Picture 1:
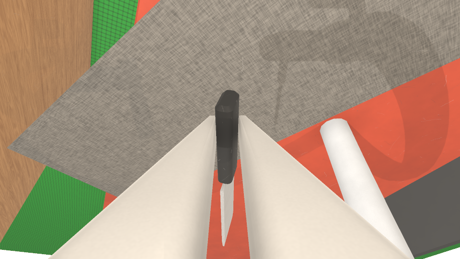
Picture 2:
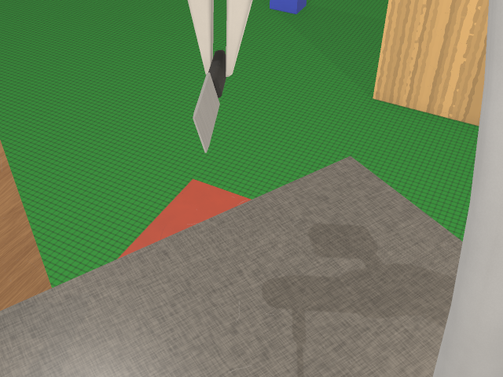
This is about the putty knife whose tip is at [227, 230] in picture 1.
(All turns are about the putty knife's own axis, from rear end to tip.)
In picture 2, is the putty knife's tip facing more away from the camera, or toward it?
toward
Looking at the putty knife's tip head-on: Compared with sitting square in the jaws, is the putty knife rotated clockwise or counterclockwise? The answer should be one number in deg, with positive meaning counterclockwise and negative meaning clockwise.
15
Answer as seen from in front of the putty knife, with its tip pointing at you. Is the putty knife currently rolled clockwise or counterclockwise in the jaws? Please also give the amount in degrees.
counterclockwise, 15°
